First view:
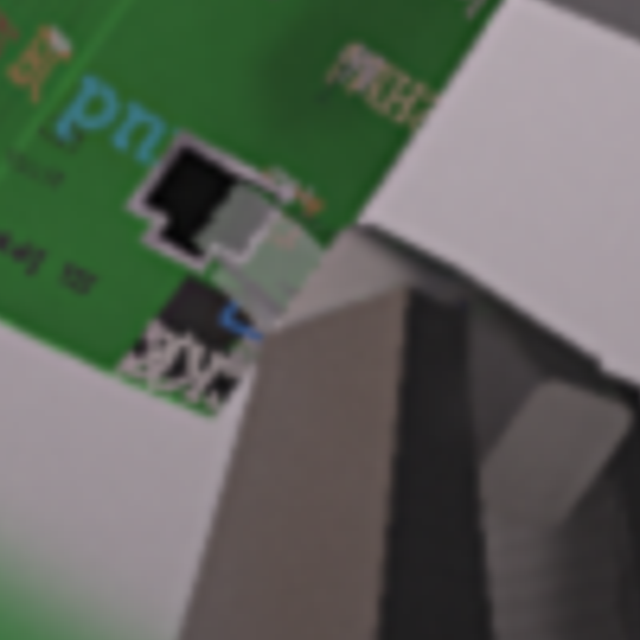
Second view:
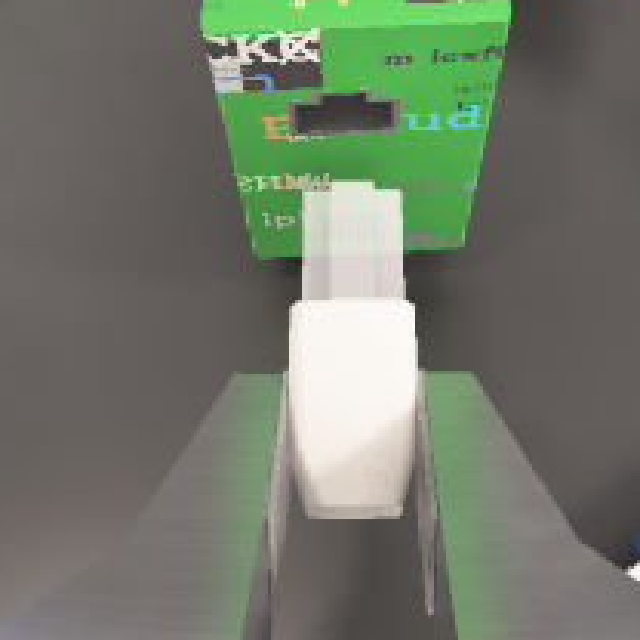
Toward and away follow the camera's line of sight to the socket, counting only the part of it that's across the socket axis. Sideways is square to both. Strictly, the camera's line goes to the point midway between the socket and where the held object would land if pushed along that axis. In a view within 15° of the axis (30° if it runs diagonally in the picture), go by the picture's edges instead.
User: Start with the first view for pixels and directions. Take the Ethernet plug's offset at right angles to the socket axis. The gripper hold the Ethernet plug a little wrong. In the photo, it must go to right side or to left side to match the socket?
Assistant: Left side
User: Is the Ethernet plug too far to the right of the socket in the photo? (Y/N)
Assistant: Y
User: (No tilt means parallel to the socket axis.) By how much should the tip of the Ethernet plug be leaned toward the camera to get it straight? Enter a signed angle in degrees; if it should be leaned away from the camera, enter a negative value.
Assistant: -2°
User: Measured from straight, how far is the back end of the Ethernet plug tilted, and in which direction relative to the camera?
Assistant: 2°, away from the camera
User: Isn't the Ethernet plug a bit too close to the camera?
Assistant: Yes
